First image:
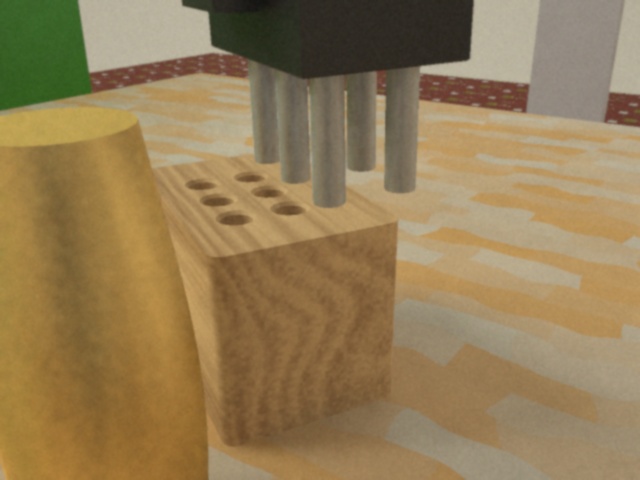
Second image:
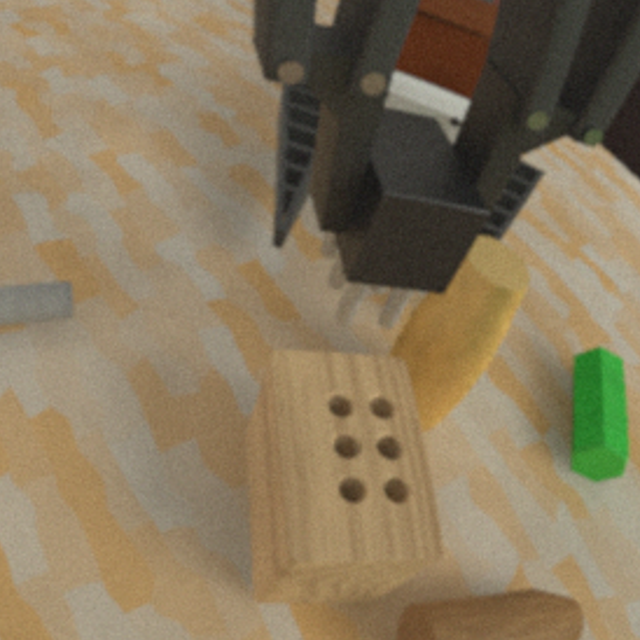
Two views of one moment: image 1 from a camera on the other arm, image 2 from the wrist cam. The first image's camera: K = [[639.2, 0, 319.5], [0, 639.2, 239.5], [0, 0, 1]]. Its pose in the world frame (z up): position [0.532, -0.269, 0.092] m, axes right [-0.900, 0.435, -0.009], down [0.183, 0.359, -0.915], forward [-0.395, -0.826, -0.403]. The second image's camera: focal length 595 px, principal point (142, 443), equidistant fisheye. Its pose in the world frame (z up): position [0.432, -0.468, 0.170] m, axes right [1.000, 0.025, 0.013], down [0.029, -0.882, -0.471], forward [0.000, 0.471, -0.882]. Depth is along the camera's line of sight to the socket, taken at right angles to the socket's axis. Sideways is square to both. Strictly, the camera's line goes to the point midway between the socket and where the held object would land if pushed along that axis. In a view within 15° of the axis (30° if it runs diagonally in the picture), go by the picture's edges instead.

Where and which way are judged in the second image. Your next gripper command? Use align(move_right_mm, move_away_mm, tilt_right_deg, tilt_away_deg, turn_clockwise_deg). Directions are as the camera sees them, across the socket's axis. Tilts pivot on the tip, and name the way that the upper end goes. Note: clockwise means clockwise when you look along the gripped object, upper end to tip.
align(22.7, -32.6, -1, 0, 0)
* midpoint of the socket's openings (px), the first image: (244, 195)
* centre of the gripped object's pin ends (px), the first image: (329, 173)
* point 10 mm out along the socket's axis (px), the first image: (241, 152)
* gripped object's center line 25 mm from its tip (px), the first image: (325, 11)
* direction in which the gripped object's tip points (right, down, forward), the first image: [0.03, 0.91, 0.41]
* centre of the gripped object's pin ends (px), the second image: (356, 285)
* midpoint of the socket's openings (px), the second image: (368, 445)
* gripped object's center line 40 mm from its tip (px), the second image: (406, 168)
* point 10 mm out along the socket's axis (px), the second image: (382, 426)
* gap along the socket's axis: 16.3 mm
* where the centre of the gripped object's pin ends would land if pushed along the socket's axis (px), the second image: (340, 323)
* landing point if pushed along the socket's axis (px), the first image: (329, 262)
